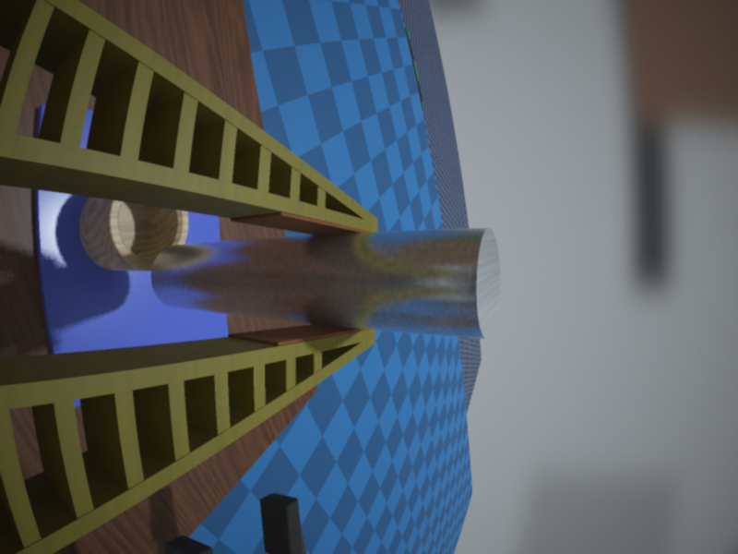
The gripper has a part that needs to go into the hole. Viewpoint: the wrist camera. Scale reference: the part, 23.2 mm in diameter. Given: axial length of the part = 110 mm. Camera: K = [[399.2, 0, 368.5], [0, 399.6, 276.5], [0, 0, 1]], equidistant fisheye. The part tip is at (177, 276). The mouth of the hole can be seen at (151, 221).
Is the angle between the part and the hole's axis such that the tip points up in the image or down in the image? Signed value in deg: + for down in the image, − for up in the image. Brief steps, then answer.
Tip at (177, 276)
50 mm back along its center line: (273, 278)
If it were straight, that would be at (280, 279)
The difference has a component of 1.6 px up in the image
At about 3.48 px/mm, that's 1.6 / 3.48 = 0.5 mm
Its rear end leans asin(0.5 / 50) = 1° that way, so its tip points down in the image
Final answer: +1

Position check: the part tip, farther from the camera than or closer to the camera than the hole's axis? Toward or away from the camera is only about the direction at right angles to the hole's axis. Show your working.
Tip at (177, 276), hole at (151, 221)
Gap along the axis ≈ 5.6 mm
Pushed straight in, it lands at (169, 276)
Its miss has a component of 15.0 px farther from the camera
Scale that way ≈ 2.13 px/mm
Offset = 15.0 / 2.13 = 7.0 mm
Final answer: farther

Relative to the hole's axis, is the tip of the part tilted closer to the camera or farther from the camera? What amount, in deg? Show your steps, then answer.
Tip at (177, 276)
50 mm back along its center line: (273, 278)
If it were straight, that would be at (280, 279)
The difference has a component of 7.1 px closer to the camera
At about 2.21 px/mm, that's 7.1 / 2.21 = 3.2 mm
Its rear end leans asin(3.2 / 50) = 4° that way, so its tip points farther from the camera
Final answer: 4° farther

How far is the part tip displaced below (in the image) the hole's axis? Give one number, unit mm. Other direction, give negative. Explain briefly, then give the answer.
Tip at (177, 276), hole at (151, 221)
Gap along the axis ≈ 5.6 mm
Pushed straight in, it lands at (169, 276)
Its miss has a component of 55.7 px down in the image
Scale that way ≈ 2.69 px/mm
Offset = 55.7 / 2.69 = 20.7 mm
Final answer: +20.7
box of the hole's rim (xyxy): [120, 184, 180, 258]
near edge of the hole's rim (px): (120, 221)
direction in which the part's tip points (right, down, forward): [-0.87, -0.01, 0.50]
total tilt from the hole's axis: 4°
